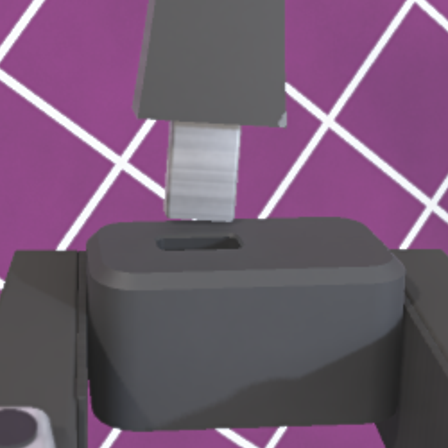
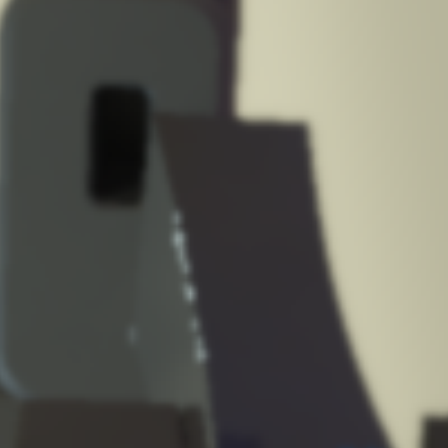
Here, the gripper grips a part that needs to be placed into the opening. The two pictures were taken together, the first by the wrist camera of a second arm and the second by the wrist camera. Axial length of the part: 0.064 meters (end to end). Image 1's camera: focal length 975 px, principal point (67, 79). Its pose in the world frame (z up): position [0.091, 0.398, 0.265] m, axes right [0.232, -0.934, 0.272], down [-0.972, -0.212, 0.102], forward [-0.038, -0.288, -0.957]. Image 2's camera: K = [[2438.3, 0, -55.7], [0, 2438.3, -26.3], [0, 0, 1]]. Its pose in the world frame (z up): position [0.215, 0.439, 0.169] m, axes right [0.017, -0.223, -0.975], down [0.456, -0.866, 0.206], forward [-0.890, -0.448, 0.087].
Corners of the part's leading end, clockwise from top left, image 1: (162, 212), (230, 216), (234, 222), (165, 218)
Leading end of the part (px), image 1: (198, 217)
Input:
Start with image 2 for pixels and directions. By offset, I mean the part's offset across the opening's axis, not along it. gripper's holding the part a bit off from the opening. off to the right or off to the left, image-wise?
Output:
to the right
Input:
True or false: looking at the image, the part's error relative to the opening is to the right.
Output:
True
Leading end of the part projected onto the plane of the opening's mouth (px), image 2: (206, 164)
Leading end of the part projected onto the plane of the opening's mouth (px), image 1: (198, 221)
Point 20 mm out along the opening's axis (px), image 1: (201, 50)
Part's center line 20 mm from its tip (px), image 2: (231, 291)
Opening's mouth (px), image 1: (199, 241)
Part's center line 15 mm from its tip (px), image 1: (208, 80)
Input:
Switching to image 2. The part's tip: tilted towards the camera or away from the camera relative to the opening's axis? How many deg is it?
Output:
4° towards
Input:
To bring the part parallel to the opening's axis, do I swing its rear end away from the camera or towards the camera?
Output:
Towards
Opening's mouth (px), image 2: (120, 147)
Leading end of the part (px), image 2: (205, 167)
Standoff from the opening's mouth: 0.5 mm
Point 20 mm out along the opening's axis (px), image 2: (95, 241)
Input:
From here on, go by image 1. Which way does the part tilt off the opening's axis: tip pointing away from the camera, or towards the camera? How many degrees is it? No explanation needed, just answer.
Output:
7° towards
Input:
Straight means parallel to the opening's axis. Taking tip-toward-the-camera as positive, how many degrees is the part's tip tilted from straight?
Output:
7 degrees
